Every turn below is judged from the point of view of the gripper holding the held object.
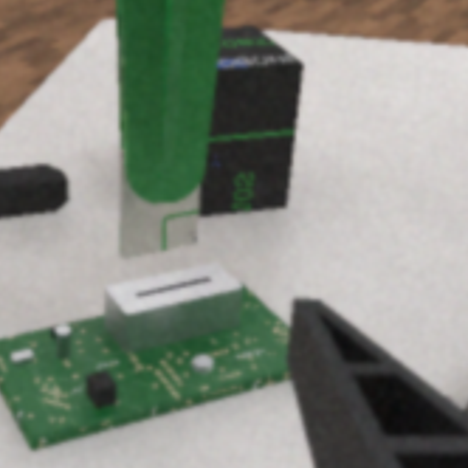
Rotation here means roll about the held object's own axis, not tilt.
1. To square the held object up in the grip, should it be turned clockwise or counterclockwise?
clockwise
